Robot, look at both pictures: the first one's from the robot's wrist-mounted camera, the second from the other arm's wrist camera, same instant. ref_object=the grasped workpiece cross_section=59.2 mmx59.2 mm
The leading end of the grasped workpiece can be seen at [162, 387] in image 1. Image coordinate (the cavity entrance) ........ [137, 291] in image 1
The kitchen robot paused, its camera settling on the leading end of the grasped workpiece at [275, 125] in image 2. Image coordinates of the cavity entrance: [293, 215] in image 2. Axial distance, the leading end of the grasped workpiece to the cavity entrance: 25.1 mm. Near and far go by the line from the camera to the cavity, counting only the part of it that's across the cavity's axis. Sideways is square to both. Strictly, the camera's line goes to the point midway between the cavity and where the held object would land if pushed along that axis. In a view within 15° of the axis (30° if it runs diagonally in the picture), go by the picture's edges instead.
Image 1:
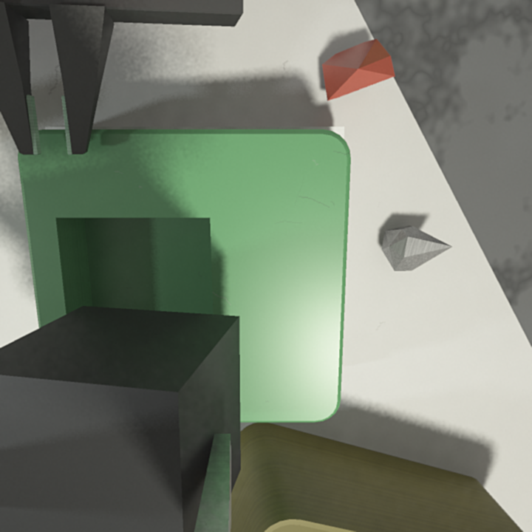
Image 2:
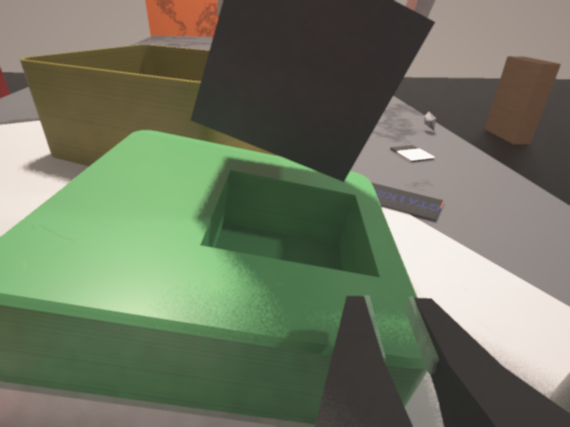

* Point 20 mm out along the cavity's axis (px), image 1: [123, 307]
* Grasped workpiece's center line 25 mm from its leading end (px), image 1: [130, 422]
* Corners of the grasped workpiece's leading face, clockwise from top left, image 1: [82, 305], [239, 315], [240, 469], [94, 450]
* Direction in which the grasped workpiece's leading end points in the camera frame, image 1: [0.19, -0.20, 0.96]
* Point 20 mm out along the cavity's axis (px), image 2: [304, 169]
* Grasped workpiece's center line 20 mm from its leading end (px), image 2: [294, 80]
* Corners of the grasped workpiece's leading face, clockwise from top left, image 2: [222, 81], [333, 128], [343, 182], [190, 120]
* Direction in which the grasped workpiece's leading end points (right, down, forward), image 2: [-0.39, 0.77, 0.51]
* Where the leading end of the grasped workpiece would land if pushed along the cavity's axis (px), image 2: [265, 177]
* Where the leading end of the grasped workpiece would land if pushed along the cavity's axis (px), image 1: [174, 358]

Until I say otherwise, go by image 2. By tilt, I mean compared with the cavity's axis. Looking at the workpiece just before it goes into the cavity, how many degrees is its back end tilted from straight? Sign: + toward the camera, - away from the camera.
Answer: +2°

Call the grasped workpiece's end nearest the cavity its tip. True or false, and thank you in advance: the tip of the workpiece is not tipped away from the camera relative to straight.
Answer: False

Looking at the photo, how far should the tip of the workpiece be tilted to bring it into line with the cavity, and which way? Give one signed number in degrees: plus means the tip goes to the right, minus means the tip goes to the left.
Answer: 11°

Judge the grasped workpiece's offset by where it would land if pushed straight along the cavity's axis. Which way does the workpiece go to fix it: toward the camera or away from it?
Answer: Toward the camera, 28.5 mm.

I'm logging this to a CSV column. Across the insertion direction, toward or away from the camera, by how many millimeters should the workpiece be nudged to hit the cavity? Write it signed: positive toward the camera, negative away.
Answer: 28.5
